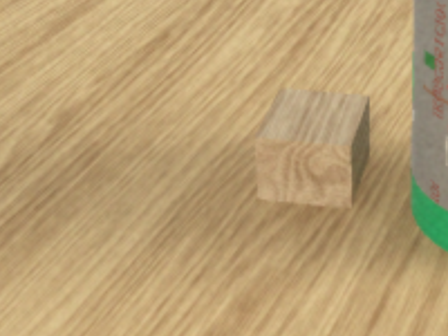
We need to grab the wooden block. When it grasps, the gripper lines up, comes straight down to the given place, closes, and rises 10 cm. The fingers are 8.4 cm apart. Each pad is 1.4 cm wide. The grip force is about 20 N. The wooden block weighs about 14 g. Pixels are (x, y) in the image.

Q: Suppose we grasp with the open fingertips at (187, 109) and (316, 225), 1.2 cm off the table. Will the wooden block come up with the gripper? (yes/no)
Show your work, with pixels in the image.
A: Way in: clear.
The fingers overlap it by 1.1 cm from their tips.
They meet a corner or a slope.
That's too steep for friction to hold.
Answer: no
